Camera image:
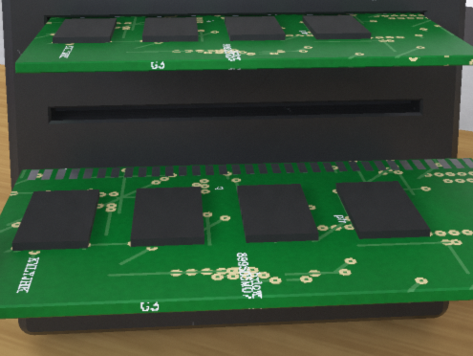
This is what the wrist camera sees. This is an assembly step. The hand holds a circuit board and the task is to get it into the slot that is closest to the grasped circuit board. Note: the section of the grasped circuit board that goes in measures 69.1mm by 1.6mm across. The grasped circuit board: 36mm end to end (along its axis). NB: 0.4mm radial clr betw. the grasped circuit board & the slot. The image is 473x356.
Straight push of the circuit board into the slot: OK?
Yes. It's lined up and straight, so push it straight in.
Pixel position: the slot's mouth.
(239, 111)
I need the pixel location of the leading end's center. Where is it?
(251, 168)
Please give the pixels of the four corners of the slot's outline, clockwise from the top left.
(53, 108), (417, 101), (417, 113), (54, 121)
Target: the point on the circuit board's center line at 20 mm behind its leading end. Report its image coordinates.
(266, 231)
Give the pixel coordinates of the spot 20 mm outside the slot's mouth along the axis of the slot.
(249, 150)
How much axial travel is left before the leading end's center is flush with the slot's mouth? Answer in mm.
27 mm
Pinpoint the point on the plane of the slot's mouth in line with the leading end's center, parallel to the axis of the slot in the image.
(237, 111)
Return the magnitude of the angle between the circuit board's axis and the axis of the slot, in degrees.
0.5°
